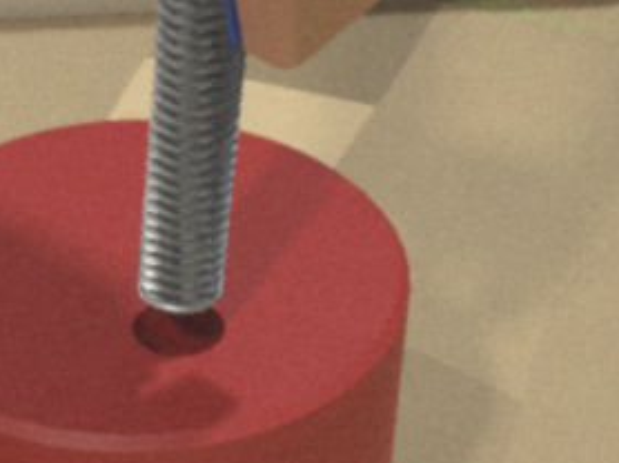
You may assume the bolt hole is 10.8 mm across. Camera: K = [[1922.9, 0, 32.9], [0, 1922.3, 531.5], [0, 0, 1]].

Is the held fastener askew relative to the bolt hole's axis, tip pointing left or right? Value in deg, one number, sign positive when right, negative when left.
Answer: -4

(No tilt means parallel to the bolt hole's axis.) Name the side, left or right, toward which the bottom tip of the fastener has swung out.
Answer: left

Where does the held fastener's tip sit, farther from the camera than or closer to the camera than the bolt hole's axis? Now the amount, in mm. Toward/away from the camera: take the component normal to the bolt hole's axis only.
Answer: 0.1 mm closer

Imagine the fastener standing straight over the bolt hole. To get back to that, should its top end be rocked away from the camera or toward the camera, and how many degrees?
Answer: Toward the camera, 4 degrees.

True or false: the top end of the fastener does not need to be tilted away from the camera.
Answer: True
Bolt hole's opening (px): [178, 327]
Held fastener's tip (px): [179, 291]
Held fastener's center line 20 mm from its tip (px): [193, 135]
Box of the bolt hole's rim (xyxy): [132, 299, 225, 356]
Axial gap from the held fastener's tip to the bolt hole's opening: 5.3 mm
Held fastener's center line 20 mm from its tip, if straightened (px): [180, 142]
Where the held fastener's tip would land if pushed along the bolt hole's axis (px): [178, 327]
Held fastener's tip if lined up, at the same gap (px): [179, 291]
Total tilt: 6°
